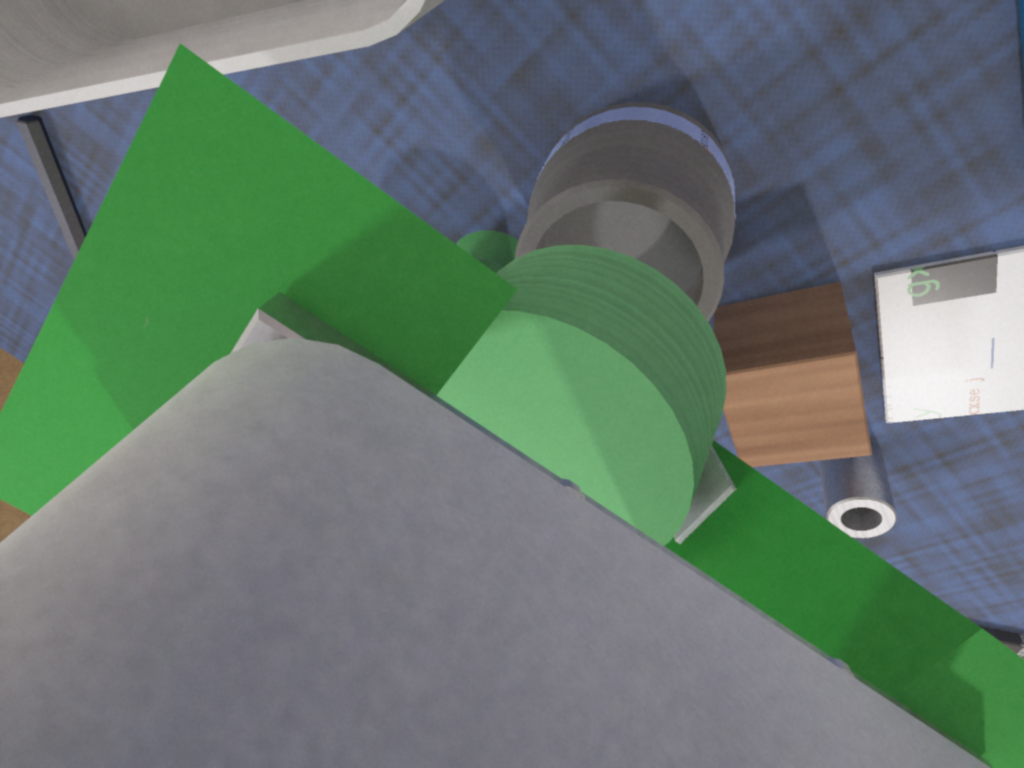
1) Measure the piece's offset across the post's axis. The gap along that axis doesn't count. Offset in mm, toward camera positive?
-1.5 mm
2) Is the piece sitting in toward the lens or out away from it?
out
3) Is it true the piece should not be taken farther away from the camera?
Yes
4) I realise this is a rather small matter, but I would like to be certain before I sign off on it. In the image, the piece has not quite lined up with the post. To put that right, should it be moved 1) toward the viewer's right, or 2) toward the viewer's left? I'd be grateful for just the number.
1
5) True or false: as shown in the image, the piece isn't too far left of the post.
False
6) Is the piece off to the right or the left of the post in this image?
The left
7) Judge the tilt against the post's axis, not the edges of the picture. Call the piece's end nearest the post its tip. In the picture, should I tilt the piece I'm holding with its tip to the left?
Yes
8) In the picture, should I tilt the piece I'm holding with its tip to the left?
Yes
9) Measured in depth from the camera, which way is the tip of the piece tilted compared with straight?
Away from the camera
